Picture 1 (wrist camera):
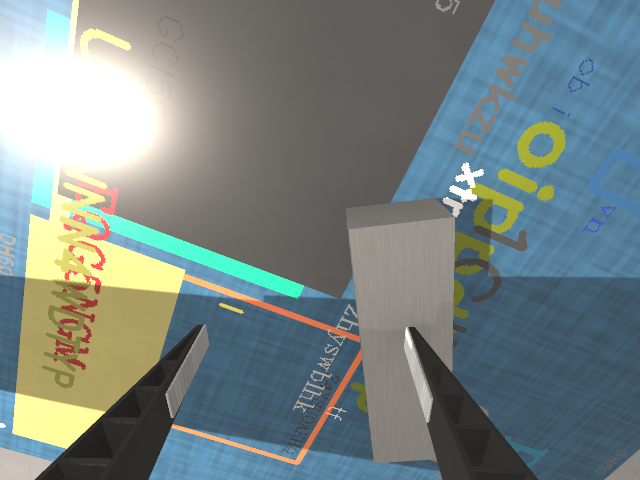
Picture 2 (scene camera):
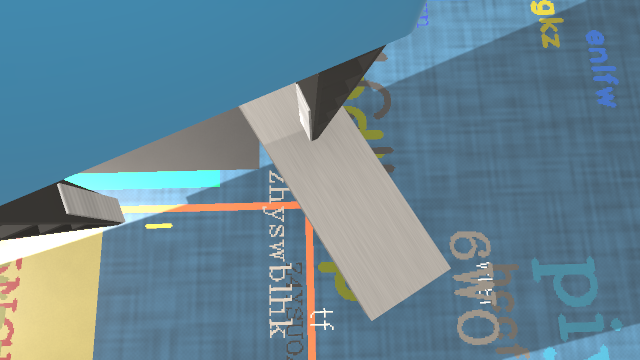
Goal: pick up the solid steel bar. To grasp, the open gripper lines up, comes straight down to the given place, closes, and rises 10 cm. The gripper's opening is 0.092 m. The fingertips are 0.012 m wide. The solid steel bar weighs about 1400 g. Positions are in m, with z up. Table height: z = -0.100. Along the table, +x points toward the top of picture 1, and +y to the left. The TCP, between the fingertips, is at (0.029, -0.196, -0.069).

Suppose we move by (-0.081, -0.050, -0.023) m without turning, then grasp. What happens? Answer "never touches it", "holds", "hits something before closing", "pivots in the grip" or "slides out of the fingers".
pivots in the grip

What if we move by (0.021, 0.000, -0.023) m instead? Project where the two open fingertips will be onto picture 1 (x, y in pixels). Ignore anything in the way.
(217, 272) and (399, 274)
